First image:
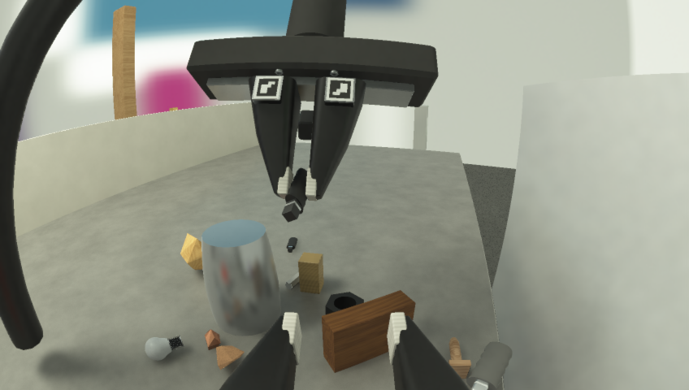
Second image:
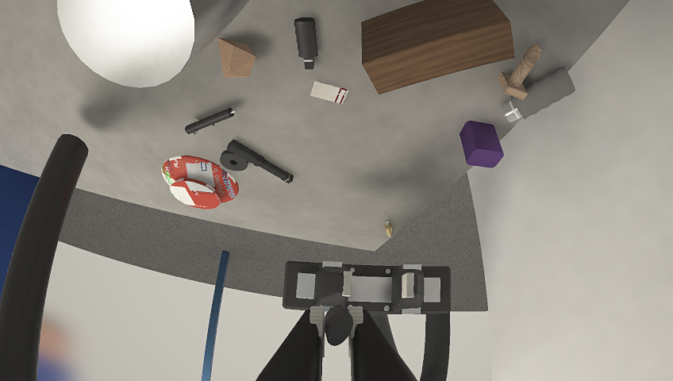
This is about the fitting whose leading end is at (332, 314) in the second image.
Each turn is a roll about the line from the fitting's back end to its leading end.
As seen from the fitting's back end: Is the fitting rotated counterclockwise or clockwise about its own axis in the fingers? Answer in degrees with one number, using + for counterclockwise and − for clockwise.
-30.7
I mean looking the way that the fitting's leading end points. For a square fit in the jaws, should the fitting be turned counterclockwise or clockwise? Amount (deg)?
30.7° counterclockwise
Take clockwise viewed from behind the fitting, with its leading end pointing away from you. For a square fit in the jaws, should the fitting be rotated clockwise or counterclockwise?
counterclockwise
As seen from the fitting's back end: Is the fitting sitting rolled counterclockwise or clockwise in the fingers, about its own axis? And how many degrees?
30.7° clockwise
